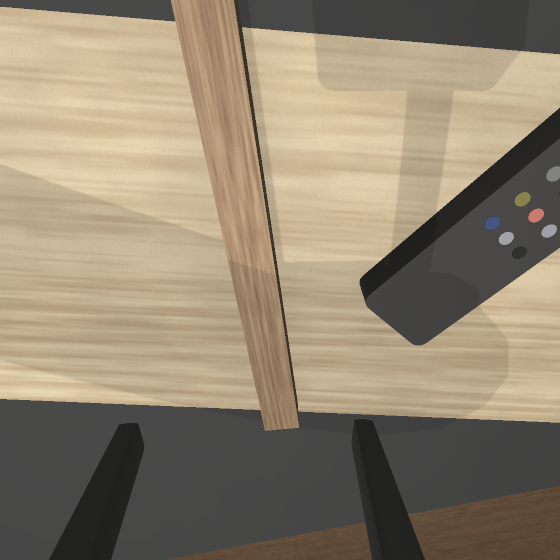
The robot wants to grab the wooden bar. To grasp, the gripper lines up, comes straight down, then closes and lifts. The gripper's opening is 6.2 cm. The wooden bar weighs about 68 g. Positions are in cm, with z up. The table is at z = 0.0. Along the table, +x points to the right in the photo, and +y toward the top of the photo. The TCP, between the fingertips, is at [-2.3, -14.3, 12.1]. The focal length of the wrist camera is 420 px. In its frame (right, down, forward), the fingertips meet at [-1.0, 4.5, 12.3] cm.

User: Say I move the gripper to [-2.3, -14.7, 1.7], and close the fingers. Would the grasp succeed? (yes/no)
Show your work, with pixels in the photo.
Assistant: Open fingertips: [199, 268] and [321, 266]
Their height above the table: 1.7 cm
Way in: clear.
The fingers overlap it by 0.4 cm from their tips.
Width at the pads: 2.3 cm
Once gripped, the pads press on it about 5° from head-on.
Weight: about 68 g
Center of mass: [254, 263], 0.1 cm horizontally from the middle of where it's gripped
The pads can hold that.
Answer: yes
